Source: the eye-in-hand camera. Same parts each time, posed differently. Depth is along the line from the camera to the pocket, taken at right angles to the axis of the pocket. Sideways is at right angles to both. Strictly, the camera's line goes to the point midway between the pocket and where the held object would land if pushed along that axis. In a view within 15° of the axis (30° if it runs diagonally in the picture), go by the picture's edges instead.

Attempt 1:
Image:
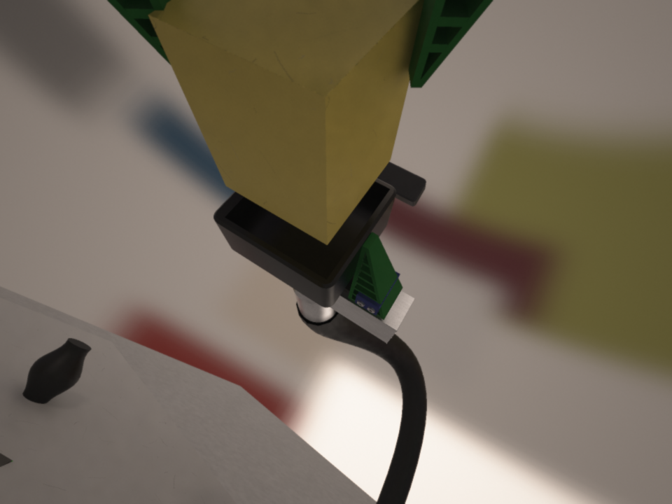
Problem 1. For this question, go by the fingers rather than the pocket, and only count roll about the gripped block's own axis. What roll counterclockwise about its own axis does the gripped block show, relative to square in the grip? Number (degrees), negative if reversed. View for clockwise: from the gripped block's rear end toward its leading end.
-32
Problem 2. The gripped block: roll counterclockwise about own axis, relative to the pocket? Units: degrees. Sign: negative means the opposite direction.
0
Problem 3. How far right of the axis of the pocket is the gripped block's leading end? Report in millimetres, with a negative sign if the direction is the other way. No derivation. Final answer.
2
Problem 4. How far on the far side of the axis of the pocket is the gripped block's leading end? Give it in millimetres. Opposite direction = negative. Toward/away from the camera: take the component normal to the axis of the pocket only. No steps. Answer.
2
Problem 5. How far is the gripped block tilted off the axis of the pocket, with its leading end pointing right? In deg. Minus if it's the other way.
0
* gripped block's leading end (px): [310, 172]
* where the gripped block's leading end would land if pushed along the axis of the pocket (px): [312, 199]
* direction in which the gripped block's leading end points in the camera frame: [-0.02, 0.44, 0.90]
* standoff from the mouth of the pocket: 23 mm

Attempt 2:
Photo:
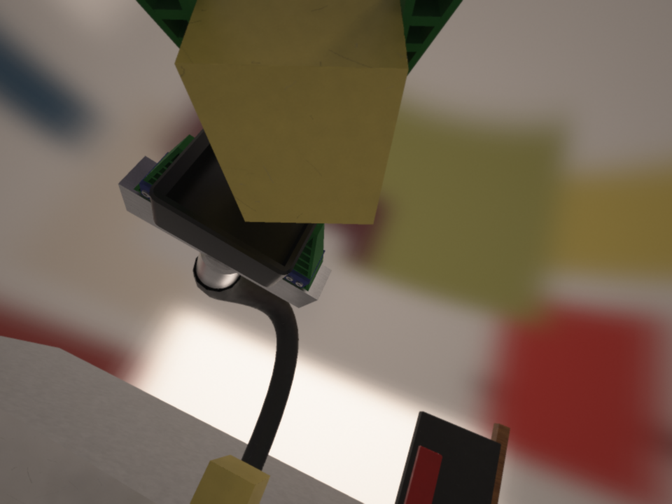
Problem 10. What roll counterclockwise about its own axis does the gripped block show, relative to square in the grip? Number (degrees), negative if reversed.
0
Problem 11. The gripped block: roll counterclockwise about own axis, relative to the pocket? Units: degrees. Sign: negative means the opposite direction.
22
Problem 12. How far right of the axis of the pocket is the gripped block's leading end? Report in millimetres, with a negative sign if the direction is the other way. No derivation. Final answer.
19
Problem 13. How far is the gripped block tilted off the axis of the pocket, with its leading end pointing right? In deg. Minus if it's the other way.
25
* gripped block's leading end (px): [312, 172]
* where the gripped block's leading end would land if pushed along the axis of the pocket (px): [295, 195]
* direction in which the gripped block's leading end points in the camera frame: [-0.01, 0.44, 0.90]
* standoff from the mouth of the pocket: 26 mm

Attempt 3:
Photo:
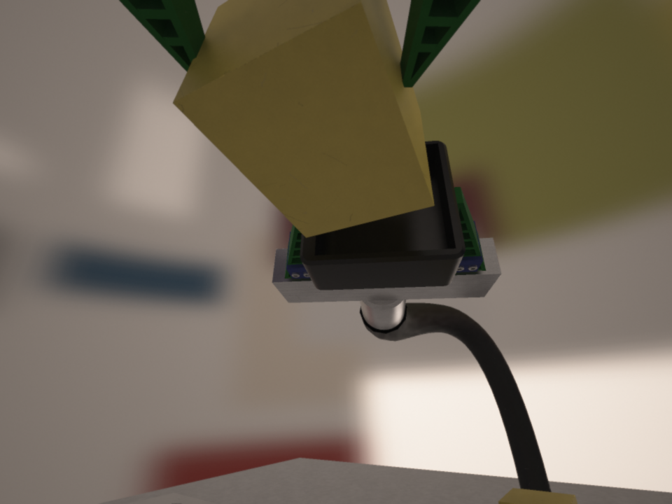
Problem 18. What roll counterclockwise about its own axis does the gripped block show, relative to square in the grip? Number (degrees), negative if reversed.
-1
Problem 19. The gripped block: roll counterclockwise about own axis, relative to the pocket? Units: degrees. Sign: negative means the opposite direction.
0
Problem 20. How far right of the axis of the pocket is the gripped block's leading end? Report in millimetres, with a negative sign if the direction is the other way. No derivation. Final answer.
-7
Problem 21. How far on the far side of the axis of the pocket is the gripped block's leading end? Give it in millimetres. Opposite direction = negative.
0
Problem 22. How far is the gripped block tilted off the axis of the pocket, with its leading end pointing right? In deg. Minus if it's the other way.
18
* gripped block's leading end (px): [364, 173]
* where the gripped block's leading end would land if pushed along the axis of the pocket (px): [366, 196]
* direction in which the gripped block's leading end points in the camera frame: [0.44, 0.48, 0.76]
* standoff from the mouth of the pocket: 18 mm

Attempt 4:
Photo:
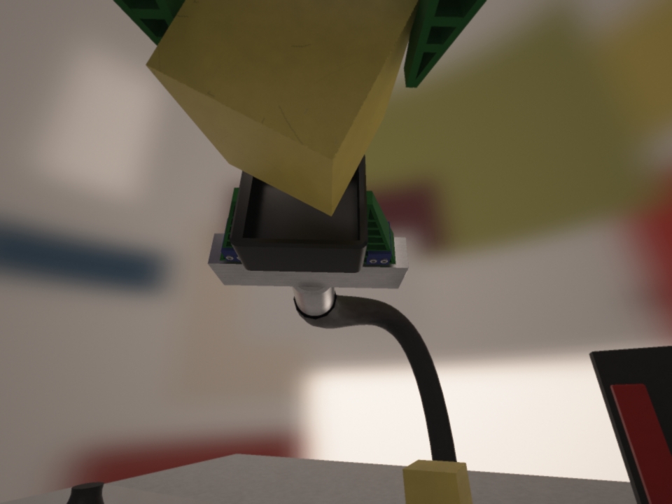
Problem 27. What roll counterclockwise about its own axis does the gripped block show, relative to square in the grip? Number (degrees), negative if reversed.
-26
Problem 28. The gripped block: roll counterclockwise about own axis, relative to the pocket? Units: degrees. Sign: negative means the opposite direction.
-26
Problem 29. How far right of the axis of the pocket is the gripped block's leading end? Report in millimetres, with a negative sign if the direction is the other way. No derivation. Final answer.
4
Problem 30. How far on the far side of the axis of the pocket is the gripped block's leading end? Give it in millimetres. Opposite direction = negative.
4
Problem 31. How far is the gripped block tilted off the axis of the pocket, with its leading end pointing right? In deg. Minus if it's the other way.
2
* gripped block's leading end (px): [307, 140]
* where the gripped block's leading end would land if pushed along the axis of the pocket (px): [310, 186]
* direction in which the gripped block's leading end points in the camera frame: [-0.02, 0.09, 1.00]
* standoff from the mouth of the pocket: 37 mm

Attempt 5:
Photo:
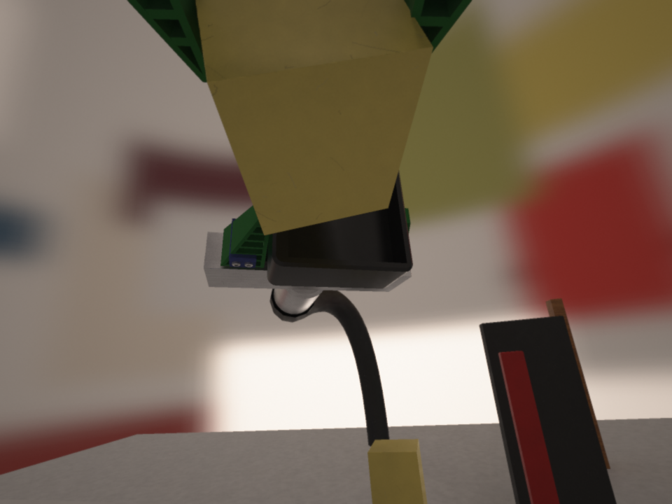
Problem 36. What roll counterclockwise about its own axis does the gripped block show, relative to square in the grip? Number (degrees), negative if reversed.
16
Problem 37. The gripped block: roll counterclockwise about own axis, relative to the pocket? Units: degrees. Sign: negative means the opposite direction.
12
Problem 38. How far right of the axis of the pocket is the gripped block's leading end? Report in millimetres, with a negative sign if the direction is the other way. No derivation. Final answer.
-23
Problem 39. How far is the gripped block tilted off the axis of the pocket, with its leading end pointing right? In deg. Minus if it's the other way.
14
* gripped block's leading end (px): [313, 172]
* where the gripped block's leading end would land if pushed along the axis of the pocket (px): [305, 195]
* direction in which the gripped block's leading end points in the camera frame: [-0.01, 0.44, 0.90]
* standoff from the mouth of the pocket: 21 mm
